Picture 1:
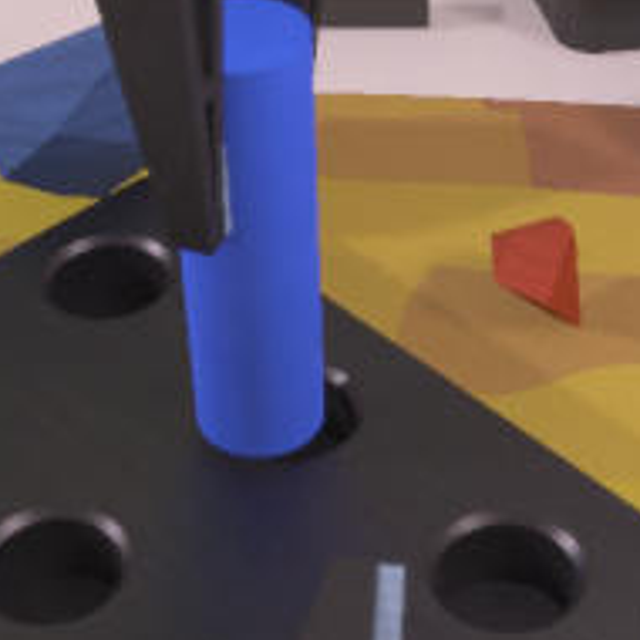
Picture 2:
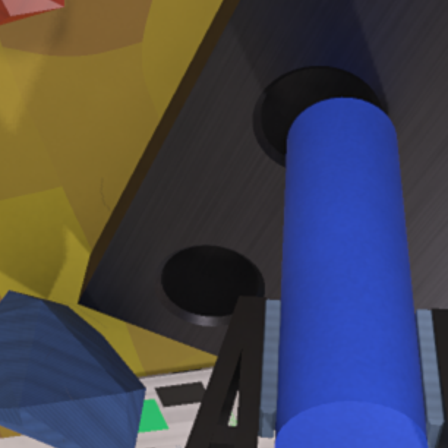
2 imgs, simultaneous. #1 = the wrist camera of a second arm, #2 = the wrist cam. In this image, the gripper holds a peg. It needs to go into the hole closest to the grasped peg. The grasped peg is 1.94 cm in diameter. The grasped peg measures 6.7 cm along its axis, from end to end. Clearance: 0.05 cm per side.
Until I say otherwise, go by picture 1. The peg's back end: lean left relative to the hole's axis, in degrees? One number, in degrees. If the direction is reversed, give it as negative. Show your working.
Tip at [260, 411]
50 mm back along its center line: [243, 142]
If it were straight, that would be at [243, 142]
The difference has a component of 0.0 px left
At about 7.48 px/mm, that's 0.0 / 7.48 = 0.0 mm
Its back end leans asin(0.0 / 50) = 0° that way
Final answer: 0

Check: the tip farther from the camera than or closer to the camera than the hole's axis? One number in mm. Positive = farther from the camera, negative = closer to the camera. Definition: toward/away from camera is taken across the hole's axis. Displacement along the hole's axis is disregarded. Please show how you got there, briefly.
Picture 1: tip at [260, 411], hole at [289, 408]
Picture 2: tip at [341, 144], hole at [317, 122]
Let g be the gap along the axis, d the offset away from picture 1's camera, and s the offset to the right in picture 1
s ≈ -4.4 mm
In picture 1 it looks -0.2 mm out along the axis: 0.72 g + 0.69 d + 0.01 s = -0.2
In picture 2 it looks 4.3 mm across the axis (right is positive): -0.93 d - 0.37 s = 4.3
Solving: g = 2.5 mm, d = -2.9 mm
Final answer: -2.9

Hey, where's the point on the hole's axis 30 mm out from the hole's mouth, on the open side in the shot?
[281, 257]

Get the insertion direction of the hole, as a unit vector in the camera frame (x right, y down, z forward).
[0.03, 0.69, 0.72]

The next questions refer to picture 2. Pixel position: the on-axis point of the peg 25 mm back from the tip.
[344, 235]

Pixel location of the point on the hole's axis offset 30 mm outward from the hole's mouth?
[317, 231]

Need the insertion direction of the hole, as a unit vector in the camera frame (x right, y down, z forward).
[0.07, -0.66, 0.74]

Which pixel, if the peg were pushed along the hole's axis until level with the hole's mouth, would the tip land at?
[341, 136]

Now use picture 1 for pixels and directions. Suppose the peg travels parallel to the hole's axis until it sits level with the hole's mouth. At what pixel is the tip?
[261, 423]

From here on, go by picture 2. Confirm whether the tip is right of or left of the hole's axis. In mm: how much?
4.2 mm right

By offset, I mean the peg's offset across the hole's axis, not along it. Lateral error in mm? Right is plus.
4.2 mm
